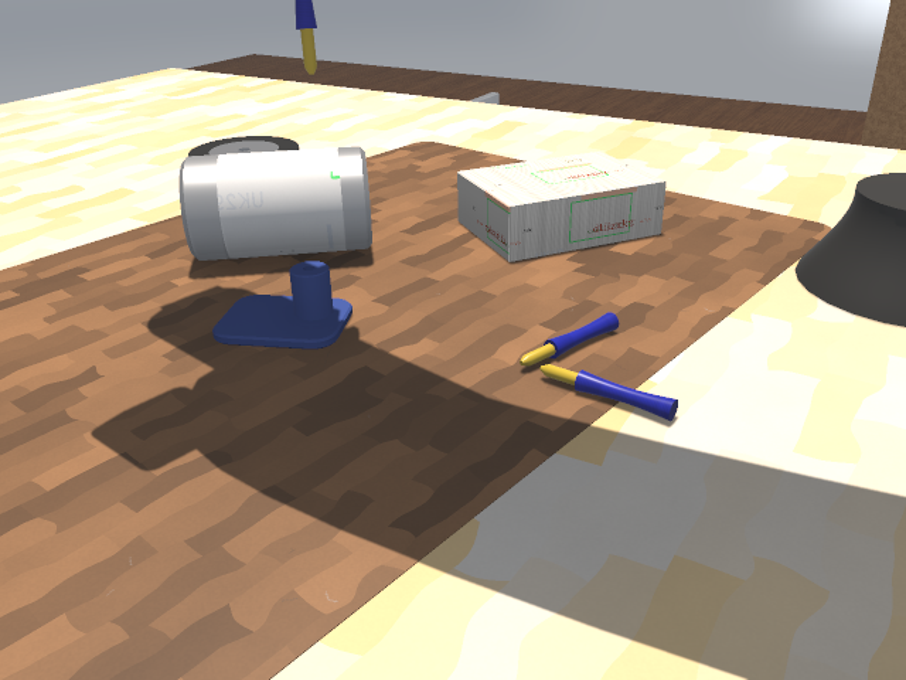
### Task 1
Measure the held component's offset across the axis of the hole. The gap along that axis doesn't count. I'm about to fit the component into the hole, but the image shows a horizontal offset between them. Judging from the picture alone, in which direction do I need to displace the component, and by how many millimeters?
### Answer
Left, 7 mm.
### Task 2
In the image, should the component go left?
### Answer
Yes
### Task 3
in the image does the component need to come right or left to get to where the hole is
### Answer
left
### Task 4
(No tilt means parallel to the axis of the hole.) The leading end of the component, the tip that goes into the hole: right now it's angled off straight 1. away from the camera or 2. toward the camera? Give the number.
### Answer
2
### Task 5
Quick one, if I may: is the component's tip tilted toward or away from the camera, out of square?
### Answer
Toward
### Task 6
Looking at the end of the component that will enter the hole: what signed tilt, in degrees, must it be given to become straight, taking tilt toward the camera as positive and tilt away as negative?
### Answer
-9°
